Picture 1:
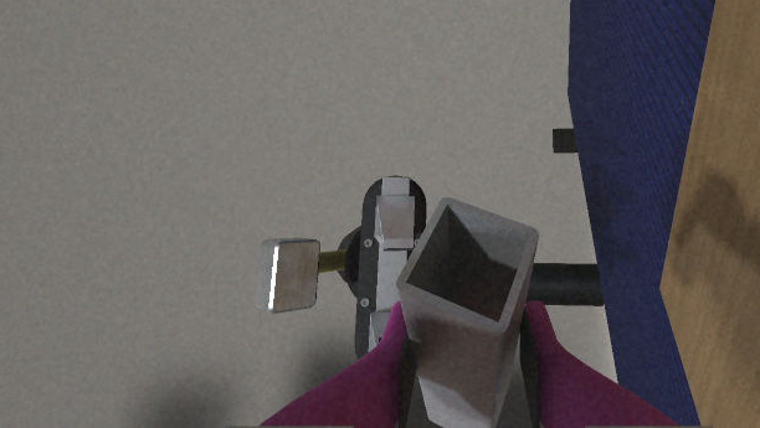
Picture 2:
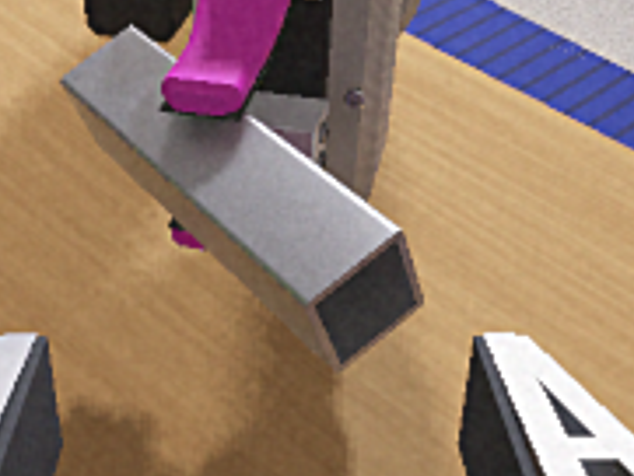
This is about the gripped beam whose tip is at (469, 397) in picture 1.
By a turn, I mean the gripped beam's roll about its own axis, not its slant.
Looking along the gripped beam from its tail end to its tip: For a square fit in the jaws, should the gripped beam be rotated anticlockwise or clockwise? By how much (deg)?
Anticlockwise, 22.8°
